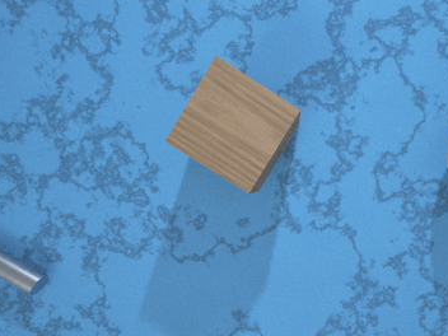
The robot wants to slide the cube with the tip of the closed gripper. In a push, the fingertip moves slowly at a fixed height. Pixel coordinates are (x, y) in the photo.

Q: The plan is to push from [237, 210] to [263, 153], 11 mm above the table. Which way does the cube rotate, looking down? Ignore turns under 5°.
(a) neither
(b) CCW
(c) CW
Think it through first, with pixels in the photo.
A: In the photo, it goes mostly up.
The center of mass is at [239, 132]. Projected to the push's height, it's at [243, 135].
The push's line passes right of the center of mass.
Pushing up, right of the center of mass, turns it counterclockwise.
Answer: b
